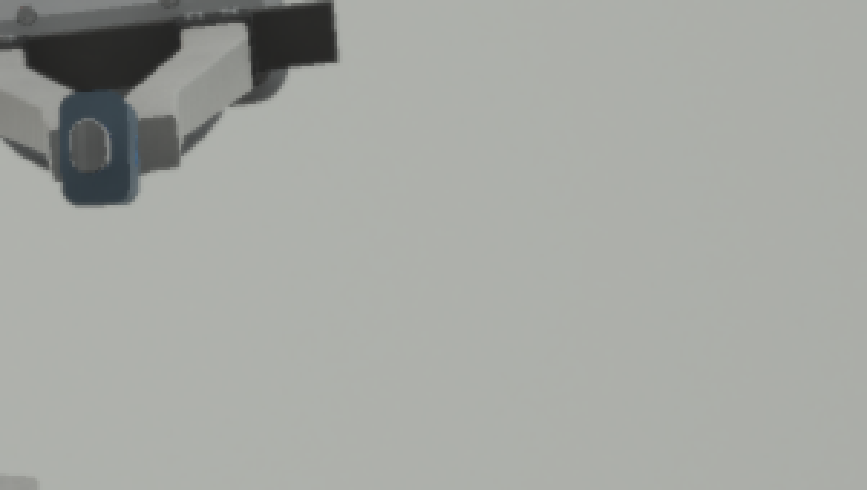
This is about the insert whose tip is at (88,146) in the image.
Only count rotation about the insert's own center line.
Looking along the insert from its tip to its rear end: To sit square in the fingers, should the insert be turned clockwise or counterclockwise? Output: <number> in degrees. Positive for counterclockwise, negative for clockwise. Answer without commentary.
5

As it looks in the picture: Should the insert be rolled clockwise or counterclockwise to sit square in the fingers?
Counterclockwise
